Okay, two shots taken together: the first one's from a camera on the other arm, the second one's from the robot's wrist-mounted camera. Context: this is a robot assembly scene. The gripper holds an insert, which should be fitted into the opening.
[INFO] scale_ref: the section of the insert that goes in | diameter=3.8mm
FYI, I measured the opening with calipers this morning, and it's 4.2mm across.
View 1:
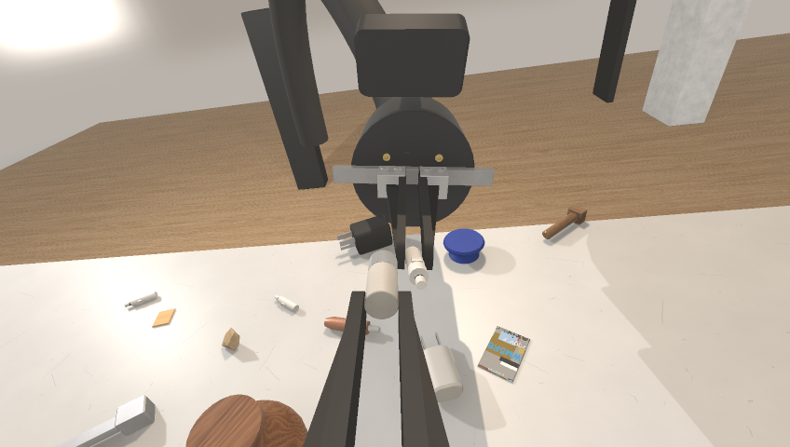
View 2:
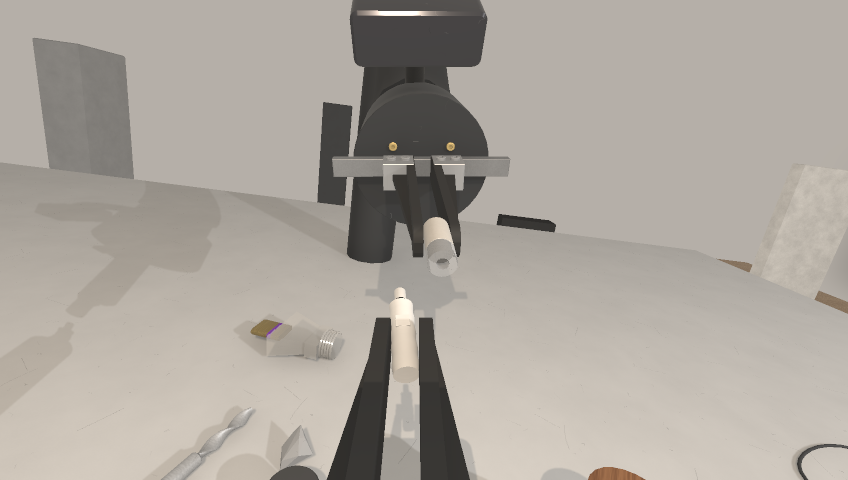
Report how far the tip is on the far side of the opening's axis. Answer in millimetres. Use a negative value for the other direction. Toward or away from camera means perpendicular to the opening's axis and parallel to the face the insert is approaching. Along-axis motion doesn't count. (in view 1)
11

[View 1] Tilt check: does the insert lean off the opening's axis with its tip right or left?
right

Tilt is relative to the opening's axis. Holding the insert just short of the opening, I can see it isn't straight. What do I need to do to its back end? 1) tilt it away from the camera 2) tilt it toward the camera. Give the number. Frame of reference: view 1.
2

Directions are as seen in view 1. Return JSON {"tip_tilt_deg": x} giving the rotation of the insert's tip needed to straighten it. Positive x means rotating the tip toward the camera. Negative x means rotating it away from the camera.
{"tip_tilt_deg": -6.5}

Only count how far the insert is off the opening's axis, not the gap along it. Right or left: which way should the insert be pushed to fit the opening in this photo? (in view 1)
It should be pushed to the left.

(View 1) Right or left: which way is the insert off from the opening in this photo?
It's off to the right.
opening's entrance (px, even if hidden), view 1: [383, 262]
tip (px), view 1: [421, 285]
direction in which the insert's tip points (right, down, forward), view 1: [0.04, 0.28, -0.96]
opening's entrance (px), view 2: [442, 263]
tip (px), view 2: [399, 291]
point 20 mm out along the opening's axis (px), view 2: [450, 302]
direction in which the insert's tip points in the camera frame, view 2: [-0.09, -0.57, 0.82]
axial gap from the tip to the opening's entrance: 1 mm
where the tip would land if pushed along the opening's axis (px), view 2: [399, 290]
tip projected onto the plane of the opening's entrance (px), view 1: [421, 286]

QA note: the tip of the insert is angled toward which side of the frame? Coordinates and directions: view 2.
Left

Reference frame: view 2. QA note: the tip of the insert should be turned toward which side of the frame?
Right
